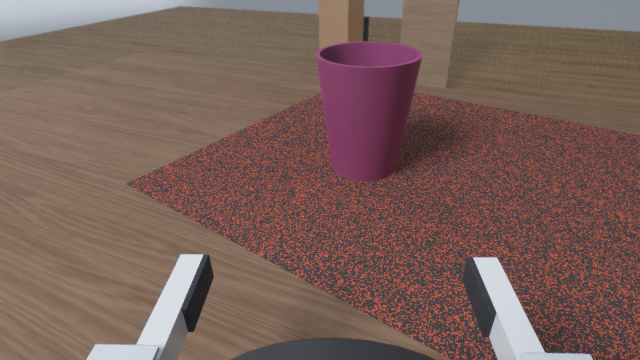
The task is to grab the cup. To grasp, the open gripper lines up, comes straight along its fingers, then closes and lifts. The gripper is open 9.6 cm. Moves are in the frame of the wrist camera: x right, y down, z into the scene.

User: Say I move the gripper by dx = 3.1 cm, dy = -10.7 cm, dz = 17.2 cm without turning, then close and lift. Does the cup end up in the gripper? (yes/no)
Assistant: yes

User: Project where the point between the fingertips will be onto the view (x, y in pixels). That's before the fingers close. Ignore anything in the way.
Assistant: [366, 88]

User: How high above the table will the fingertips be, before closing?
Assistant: 6.8 cm

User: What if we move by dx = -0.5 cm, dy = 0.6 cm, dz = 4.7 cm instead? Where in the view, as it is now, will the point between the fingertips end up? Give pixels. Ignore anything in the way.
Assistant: [323, 258]

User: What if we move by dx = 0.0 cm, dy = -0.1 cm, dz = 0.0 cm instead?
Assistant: [336, 263]

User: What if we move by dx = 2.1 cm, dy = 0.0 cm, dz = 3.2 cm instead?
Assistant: [379, 251]

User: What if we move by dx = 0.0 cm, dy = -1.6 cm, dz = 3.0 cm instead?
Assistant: [333, 218]

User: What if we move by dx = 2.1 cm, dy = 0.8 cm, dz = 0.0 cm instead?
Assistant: [391, 288]

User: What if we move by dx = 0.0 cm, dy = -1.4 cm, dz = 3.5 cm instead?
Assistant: [333, 221]

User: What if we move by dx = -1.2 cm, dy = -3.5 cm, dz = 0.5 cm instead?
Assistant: [305, 175]
